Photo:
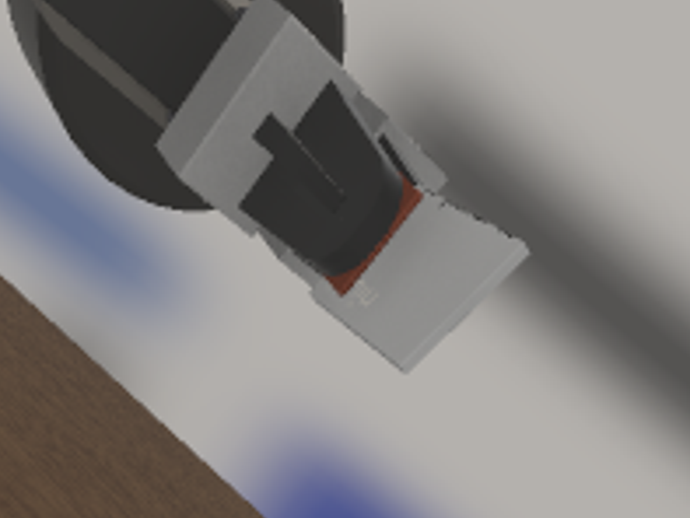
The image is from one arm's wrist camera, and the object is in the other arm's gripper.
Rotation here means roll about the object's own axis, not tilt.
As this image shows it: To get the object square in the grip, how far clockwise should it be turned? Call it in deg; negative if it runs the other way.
-12
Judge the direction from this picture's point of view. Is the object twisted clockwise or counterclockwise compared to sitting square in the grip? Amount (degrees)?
12 degrees clockwise
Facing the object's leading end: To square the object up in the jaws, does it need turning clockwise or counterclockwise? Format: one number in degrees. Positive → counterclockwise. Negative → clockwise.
+12
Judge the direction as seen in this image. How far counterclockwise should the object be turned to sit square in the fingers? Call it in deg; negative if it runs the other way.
+12
